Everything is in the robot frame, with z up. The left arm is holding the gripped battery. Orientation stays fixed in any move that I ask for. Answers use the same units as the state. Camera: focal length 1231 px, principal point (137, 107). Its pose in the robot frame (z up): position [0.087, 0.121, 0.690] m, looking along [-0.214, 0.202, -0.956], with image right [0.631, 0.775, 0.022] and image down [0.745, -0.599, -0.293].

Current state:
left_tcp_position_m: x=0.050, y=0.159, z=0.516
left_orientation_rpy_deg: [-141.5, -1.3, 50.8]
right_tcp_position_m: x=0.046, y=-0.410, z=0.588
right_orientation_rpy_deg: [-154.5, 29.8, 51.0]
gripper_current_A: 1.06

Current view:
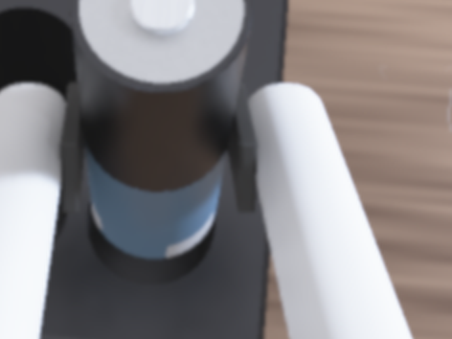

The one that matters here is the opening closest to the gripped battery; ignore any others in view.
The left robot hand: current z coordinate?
0.516 m
